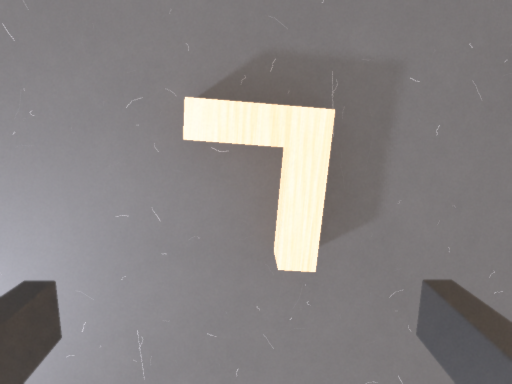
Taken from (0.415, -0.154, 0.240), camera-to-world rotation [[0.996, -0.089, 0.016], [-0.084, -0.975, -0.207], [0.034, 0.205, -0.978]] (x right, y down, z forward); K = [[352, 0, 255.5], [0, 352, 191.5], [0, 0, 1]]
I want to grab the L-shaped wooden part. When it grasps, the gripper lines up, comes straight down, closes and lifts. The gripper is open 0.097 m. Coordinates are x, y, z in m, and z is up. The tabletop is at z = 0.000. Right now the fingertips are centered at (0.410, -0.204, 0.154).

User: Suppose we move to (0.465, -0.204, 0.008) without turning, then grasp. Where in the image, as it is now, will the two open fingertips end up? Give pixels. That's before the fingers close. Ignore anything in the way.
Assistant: (251, 185) and (393, 186)

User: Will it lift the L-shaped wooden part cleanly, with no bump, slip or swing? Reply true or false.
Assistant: true

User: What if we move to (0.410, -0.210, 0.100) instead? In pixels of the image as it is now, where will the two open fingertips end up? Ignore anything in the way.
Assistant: (127, 253) and (357, 253)

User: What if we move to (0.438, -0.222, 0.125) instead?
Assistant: (188, 304) and (453, 303)
